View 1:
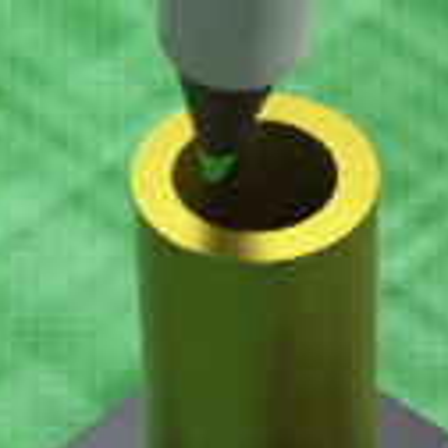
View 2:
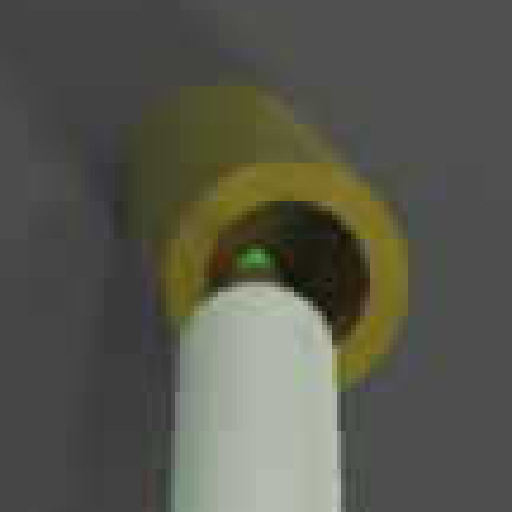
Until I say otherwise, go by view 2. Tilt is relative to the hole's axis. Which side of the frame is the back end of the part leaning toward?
Left
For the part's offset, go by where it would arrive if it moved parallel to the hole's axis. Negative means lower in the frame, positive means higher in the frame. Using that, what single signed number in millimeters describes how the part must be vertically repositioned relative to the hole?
-1.9 mm
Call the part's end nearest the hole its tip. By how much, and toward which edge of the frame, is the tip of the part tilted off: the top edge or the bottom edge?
13° toward the top edge
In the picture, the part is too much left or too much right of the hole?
Too much left
